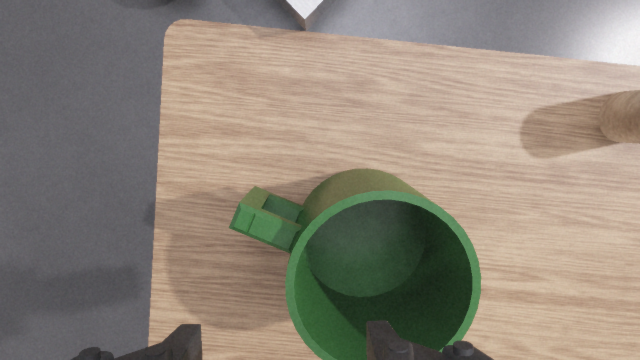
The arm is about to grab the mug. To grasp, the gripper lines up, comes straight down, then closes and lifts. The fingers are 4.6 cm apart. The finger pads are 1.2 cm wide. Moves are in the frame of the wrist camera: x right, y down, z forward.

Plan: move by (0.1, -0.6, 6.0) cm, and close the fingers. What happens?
It's held firmly, and lifts cleanly.

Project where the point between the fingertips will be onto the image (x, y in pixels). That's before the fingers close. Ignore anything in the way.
(299, 275)

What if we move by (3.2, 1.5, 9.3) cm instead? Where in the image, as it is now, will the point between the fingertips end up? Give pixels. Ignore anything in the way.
(366, 305)

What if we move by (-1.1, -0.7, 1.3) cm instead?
(250, 306)

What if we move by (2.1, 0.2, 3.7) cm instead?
(350, 310)

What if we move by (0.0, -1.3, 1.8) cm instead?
(288, 281)

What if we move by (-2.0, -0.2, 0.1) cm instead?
(213, 335)

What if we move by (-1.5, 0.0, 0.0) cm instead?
(229, 342)
